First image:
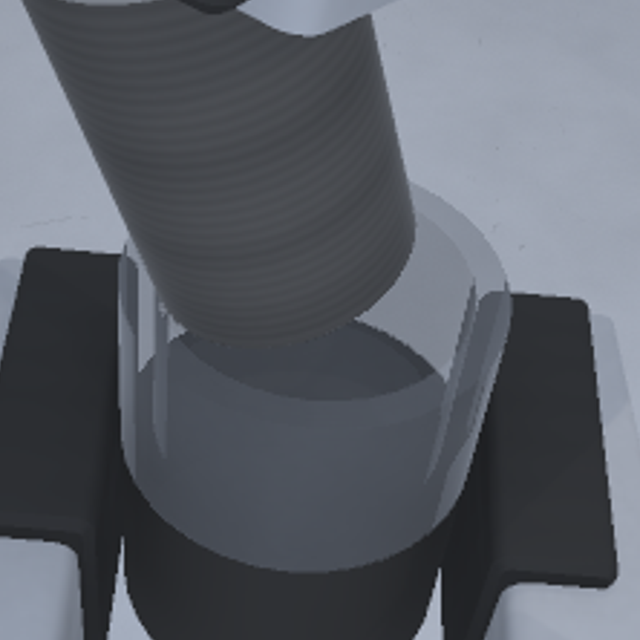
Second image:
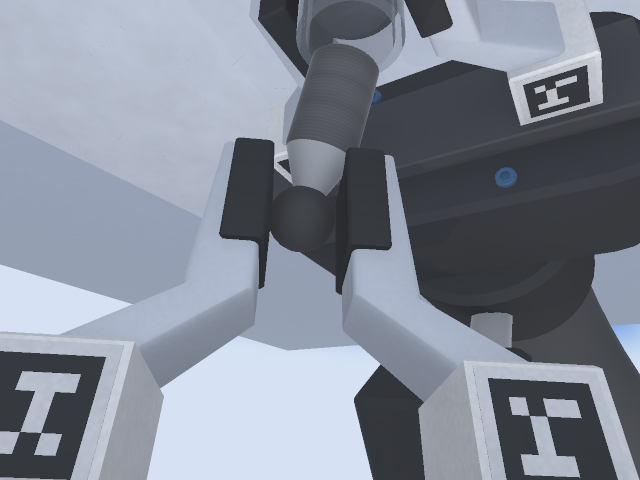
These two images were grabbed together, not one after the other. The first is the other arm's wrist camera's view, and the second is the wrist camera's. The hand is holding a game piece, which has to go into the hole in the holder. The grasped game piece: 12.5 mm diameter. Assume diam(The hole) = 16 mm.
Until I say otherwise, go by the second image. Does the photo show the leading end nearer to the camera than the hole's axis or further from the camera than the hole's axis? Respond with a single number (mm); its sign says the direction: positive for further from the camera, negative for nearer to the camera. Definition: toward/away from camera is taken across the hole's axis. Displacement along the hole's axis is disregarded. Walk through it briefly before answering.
The second image: leading end at [346, 64], hole at [350, 40]
The first image: leading end at [285, 251], hole at [316, 281]
Let g be the gap along the axis, d the offset away from the second image's camera, and s the offset to the right in the second image
s ≈ -0.7 mm
In the second image it looks 4.0 mm out along the axis: 0.66 g + 0.75 d = 4.0
In the first image it looks 1.2 mm out along the axis: 0.74 g - 0.61 d - 0.27 s = 1.2
Solving: g = 3.3 mm, d = 2.4 mm
Final answer: 2.4
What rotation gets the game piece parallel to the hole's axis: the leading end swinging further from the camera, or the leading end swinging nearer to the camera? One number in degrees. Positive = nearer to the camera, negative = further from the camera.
-13
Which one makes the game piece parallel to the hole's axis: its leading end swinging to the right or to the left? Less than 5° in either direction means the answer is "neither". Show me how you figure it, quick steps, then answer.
Leading end at [346, 64]
30 mm back along its center line: [301, 218]
If it were straight, that would be at [343, 208]
The difference has a component of 43.9 px to the left
At about 6.2 px/mm, that's 43.9 / 6.2 = 7.1 mm
Its tail end leans asin(7.1 / 30) = 14° that way, so its leading end points to the right
Final answer: left
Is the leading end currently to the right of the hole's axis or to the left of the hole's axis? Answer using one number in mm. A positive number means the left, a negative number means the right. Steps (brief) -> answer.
Leading end at [346, 64], hole at [350, 40]
Gap along the axis ≈ 3.3 mm
Pushed straight in, it lands at [346, 50]
Its miss has a component of 4.0 px to the left
Scale that way ≈ 5.5 px/mm
Offset = 4.0 / 5.5 = 0.7 mm
Final answer: 0.7
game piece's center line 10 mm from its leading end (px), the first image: [227, 80]
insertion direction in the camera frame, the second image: [0.04, -0.90, 0.44]
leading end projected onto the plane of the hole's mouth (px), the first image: [279, 303]
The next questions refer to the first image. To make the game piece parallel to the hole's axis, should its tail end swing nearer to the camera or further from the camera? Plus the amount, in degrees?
further, 6°
